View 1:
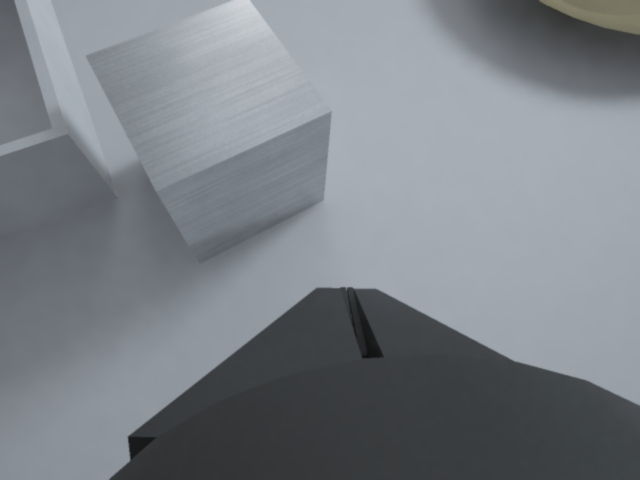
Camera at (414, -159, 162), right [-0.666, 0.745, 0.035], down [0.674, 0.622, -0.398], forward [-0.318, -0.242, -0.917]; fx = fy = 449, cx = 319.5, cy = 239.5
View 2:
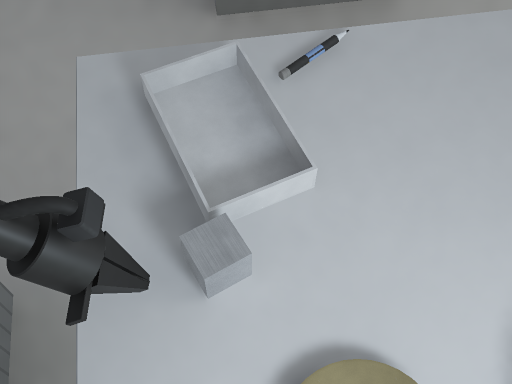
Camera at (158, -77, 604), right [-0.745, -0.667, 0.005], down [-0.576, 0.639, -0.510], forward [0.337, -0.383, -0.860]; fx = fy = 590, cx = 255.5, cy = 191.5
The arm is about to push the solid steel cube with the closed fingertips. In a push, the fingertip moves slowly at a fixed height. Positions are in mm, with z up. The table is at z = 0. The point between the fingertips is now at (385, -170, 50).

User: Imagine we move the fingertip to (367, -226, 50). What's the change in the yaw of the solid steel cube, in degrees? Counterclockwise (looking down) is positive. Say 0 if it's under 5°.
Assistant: 0
